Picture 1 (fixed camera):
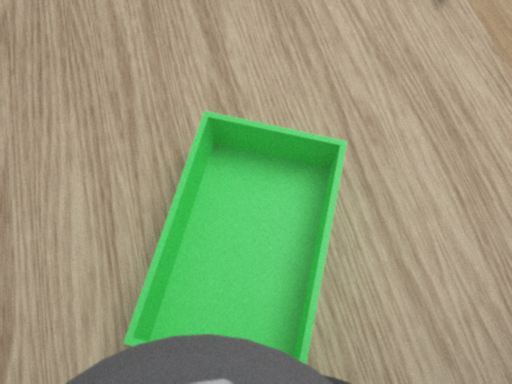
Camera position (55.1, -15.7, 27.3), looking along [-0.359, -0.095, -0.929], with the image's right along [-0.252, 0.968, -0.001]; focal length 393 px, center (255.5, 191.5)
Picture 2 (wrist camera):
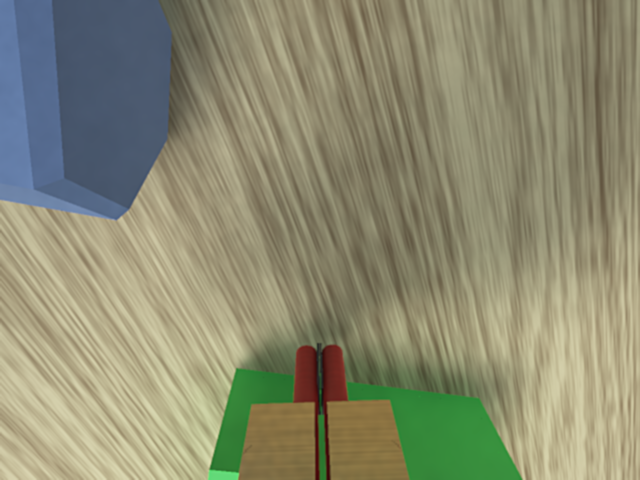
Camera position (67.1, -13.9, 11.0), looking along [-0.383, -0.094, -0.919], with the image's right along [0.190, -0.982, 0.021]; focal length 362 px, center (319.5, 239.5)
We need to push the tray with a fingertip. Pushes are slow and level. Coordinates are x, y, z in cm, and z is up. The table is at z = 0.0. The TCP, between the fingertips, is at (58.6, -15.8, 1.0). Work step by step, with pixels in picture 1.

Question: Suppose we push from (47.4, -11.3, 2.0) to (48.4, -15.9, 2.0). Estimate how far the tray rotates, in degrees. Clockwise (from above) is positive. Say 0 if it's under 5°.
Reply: Center of mass: (247, 243)
Path: (351, 244) to (279, 242)
The line of the push goes through the center of mass.
That leaves almost no lever to turn it.
Answer: 0
